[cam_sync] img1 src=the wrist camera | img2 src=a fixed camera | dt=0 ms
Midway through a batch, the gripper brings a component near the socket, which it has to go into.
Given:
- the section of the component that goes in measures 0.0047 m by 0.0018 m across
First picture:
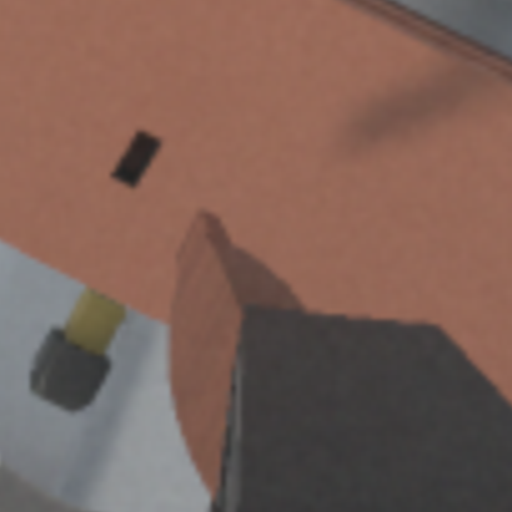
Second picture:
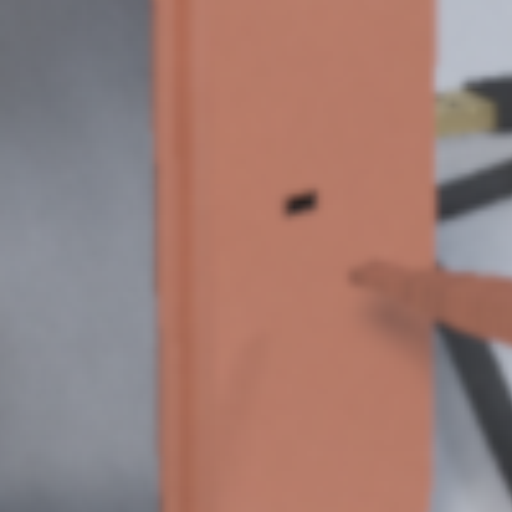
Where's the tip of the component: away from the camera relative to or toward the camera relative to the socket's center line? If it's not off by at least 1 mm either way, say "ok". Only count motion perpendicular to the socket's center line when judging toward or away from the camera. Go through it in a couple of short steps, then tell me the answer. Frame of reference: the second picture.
The second picture: tip at (361, 271), socket at (301, 203)
The first picture: tip at (196, 236), socket at (136, 159)
Let g be the gap along the axis, d the offset away from the second picture's camera, and s the offset downward in the second picture
s ≈ 5.1 mm
In the second picture it looks 9.5 mm out along the axis: 0.67 g + 0.74 d - 0.01 s = 9.5
In the first picture it looks 5.9 mm out along the axis: 0.35 g - 0.6 d + 0.71 s = 5.9
Solving: g = 11.2 mm, d = 2.7 mm
Answer: away
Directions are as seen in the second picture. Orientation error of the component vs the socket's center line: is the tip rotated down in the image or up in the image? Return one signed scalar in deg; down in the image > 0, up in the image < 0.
5
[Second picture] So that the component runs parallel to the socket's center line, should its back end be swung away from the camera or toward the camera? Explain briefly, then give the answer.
Tip at (361, 271)
20 mm back along its center line: (493, 305)
If it were straight, that would be at (472, 313)
The difference has a component of 19.0 px away from the camera
At about 6.12 px/mm, that's 19.0 / 6.12 = 3.1 mm
Its back end leans asin(3.1 / 20) = 9° that way, so its tip points toward the camera
Answer: toward
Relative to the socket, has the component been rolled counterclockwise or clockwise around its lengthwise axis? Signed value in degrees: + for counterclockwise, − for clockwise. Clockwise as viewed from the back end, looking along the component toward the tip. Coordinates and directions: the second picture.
3
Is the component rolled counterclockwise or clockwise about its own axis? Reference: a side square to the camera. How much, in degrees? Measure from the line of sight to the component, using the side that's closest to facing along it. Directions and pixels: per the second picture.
Can't tell exactly from this view: probably between 20° counterclockwise and 61° counterclockwise. I'd look again from closer, or from another side.
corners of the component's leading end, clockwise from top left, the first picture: (199, 207), (219, 216), (194, 265), (174, 257)
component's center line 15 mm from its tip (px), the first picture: (215, 288)
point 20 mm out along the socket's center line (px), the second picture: (408, 243)
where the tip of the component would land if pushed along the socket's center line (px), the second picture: (302, 249)
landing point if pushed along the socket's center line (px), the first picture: (196, 187)
